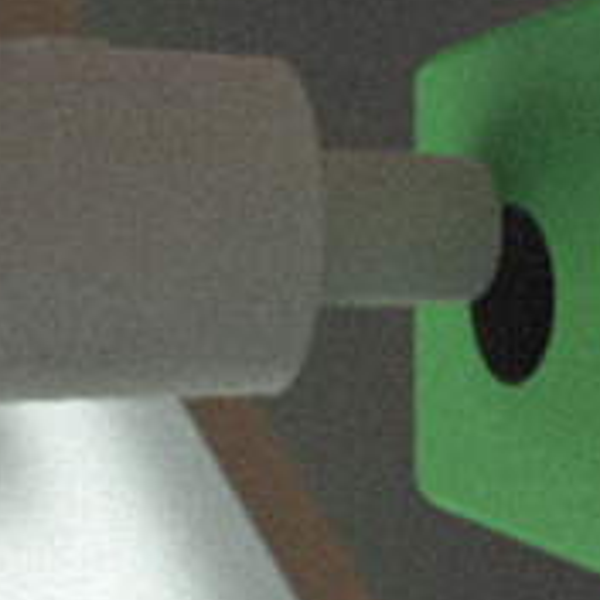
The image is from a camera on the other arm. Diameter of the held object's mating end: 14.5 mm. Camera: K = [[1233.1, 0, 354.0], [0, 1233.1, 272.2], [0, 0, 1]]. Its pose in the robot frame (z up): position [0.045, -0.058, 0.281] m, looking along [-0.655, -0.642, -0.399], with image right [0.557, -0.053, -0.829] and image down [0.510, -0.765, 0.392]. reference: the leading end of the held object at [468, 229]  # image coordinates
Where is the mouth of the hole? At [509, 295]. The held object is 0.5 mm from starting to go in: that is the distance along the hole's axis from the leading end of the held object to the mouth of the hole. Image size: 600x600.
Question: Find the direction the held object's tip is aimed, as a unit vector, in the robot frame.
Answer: [0.28, -0.28, -0.92]
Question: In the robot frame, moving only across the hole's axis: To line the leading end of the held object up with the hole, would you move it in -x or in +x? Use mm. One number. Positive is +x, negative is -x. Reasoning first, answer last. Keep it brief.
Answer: Move down in the image ≈ 6.2 mm, along [0.50, -0.77, 0.39]
Move away from the camera ≈ -7.5 mm, along [-0.82, -0.57, -0.08]
x: 6.2 × 0.5 + -7.5 × -0.82 = 9.2 mm
Final answer: +9.2
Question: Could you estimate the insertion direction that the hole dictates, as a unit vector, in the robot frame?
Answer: [0.28, -0.28, -0.92]
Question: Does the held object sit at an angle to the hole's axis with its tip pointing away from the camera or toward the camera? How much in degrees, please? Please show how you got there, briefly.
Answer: If it were straight, the held object would be seen about 64° from end-on
It's seen about 64° from end-on
Its tail end leans 64 - 64 = 0°
Final answer: 0°
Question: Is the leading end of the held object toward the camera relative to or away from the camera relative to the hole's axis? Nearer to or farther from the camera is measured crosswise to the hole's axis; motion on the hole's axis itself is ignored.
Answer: away
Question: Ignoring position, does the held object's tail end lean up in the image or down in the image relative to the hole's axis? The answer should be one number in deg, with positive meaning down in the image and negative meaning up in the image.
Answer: 0
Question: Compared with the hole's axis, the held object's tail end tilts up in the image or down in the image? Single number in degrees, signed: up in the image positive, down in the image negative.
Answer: 0
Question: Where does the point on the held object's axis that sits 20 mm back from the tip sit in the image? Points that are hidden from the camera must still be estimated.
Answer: [273, 226]
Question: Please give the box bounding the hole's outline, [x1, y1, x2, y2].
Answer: [472, 213, 550, 376]
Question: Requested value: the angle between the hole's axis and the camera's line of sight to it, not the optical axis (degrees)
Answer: 62
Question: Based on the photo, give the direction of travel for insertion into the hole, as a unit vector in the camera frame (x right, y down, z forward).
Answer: [0.93, 0.00, 0.36]
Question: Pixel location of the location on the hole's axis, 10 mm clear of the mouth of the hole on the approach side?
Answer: [410, 295]
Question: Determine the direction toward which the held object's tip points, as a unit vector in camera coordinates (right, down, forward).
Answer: [0.93, 0.00, 0.36]
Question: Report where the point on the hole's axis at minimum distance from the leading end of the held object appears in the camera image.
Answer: [504, 295]
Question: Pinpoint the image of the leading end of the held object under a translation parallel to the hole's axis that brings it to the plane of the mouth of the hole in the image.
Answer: [473, 229]
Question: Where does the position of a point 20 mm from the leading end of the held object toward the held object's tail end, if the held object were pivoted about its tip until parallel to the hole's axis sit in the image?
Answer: [273, 226]
